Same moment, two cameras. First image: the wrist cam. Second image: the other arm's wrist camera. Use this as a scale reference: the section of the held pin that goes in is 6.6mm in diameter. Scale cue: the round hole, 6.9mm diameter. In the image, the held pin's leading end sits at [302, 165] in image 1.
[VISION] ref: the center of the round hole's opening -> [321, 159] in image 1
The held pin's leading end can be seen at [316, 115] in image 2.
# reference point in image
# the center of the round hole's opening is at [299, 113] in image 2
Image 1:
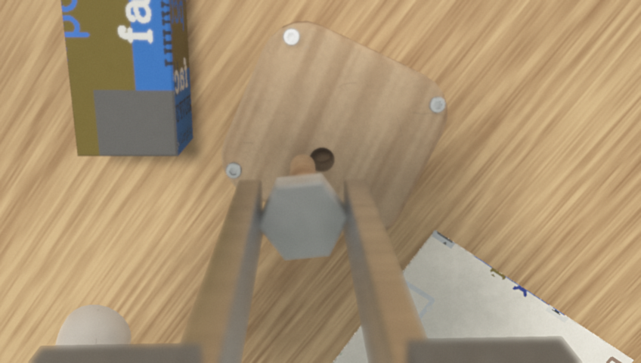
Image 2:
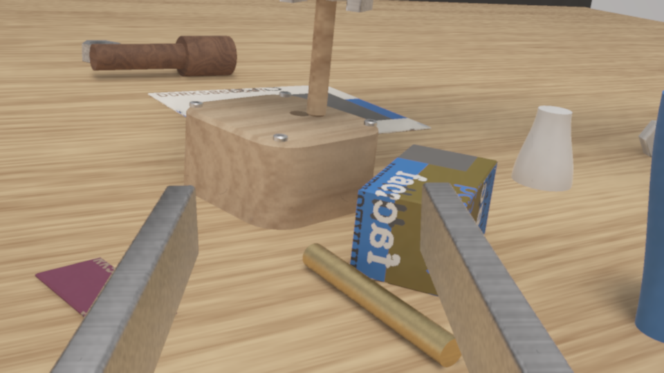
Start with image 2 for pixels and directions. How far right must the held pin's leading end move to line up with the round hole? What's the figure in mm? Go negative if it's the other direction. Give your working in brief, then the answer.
Tip at [316, 115], round hole at [299, 113]
Gap along the axis ≈ 0.1 mm
Pushed straight in, it lands at [316, 115]
Its miss has a component of 16.4 px right
Scale that way ≈ 3.02 px/mm
Offset = 16.4 / 3.02 = 5.4 mm
Answer: -5.4
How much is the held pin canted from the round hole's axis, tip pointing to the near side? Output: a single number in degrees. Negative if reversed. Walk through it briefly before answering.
If it were straight, the held pin would be seen about 76° from end-on
It's seen about 76° from end-on
Its back end leans 76 - 76 = 0°
Answer: 0
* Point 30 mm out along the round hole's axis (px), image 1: [326, 192]
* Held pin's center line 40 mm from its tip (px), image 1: [303, 214]
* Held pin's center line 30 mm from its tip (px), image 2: [324, 23]
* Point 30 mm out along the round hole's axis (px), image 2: [307, 22]
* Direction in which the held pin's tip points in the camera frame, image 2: [-0.10, 0.94, 0.33]
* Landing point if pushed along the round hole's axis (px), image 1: [302, 165]
